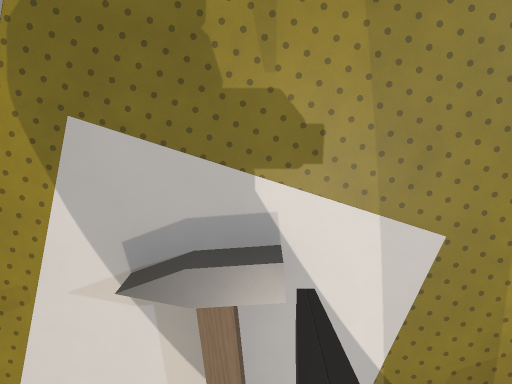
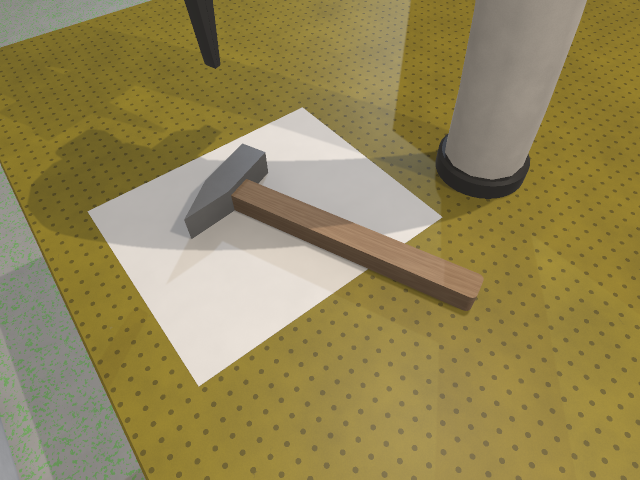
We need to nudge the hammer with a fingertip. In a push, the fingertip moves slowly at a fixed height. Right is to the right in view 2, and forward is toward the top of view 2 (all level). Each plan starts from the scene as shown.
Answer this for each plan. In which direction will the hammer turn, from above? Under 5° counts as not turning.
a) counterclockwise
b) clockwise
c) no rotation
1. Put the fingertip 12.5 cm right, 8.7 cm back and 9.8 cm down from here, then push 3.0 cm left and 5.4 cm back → b
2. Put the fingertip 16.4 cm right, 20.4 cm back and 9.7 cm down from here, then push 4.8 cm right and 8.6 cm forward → a
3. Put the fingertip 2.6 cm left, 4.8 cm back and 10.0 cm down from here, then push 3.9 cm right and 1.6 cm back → c
